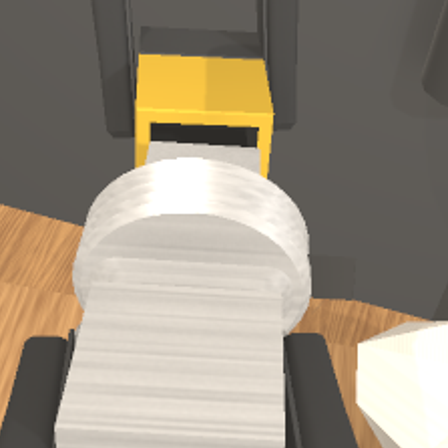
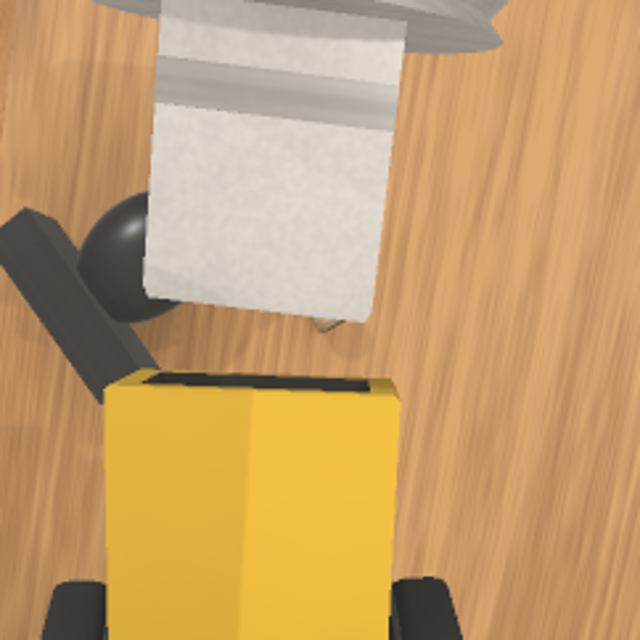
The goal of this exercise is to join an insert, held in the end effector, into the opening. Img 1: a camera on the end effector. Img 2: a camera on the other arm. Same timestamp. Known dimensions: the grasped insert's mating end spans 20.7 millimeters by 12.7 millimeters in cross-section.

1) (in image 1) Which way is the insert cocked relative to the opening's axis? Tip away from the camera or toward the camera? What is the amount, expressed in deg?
Away, 2°
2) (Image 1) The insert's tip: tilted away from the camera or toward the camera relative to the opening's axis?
Away
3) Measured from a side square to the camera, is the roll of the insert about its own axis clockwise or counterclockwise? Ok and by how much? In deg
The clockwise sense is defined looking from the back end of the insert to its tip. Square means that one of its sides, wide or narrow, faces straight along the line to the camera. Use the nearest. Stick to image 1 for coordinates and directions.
Counterclockwise, 3°
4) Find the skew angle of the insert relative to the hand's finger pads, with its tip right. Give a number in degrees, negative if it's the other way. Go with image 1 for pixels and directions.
5
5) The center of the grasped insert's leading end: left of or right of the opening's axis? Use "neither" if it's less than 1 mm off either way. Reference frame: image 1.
neither
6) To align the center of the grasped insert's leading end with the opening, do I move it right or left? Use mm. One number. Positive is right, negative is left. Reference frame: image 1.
0.0
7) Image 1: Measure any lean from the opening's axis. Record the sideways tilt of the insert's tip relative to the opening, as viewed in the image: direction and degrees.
Right, 4°
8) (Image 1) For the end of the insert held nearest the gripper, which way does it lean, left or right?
left
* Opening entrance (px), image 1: (202, 155)
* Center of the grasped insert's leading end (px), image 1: (204, 173)
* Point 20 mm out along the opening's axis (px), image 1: (205, 208)
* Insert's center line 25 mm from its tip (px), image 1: (196, 242)
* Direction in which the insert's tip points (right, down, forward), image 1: [0.02, -0.62, 0.78]
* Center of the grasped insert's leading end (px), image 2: (260, 305)
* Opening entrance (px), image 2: (259, 381)
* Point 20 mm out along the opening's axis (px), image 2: (263, 161)
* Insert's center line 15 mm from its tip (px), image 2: (276, 137)
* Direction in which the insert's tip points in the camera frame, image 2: [-0.12, 0.94, 0.31]
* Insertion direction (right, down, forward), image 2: [-0.04, 0.96, 0.29]
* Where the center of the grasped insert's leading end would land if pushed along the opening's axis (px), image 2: (259, 381)
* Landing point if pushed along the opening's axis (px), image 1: (203, 155)
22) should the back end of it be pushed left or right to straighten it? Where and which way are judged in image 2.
left
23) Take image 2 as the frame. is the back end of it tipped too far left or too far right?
right
